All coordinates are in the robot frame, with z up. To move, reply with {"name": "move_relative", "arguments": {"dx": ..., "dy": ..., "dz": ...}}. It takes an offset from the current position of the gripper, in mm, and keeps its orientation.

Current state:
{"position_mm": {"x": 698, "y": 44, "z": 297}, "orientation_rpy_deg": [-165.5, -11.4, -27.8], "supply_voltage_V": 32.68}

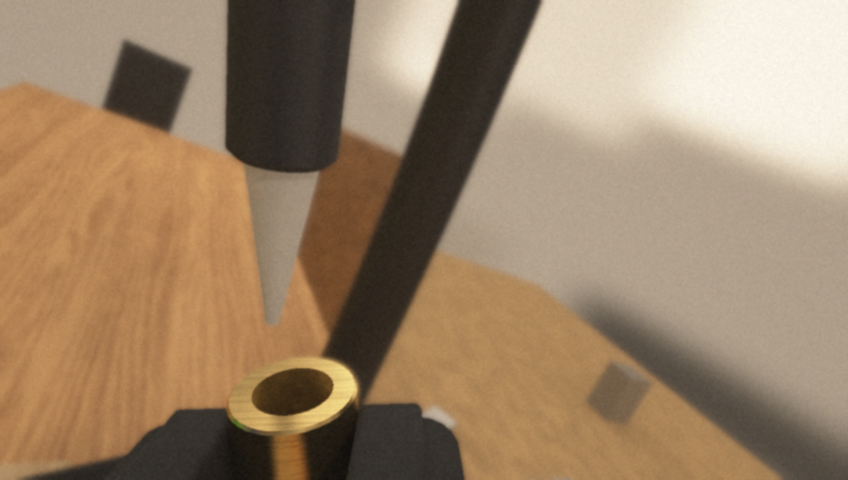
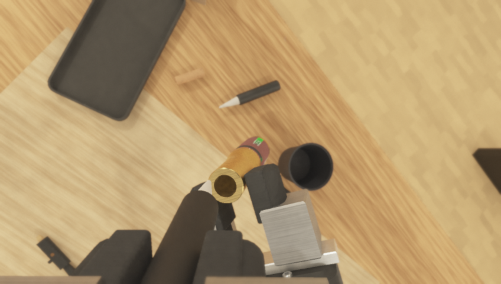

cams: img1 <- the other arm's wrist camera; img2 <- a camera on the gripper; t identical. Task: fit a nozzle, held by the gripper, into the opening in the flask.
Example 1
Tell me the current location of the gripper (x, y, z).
{"x": 698, "y": 44, "z": 297}
